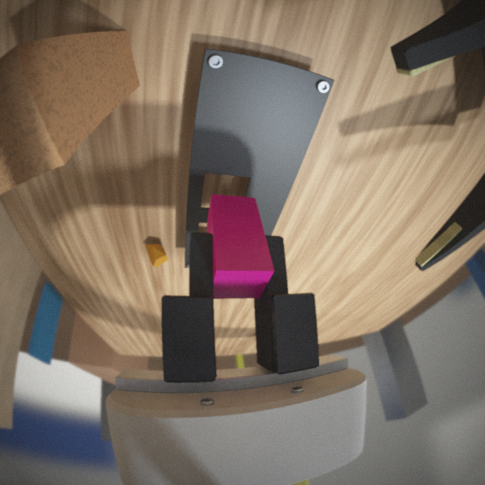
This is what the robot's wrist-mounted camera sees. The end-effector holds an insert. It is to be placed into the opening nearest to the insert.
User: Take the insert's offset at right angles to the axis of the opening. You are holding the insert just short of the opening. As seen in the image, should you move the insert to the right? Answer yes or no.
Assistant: No
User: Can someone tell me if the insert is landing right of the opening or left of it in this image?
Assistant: It's landing right of it.
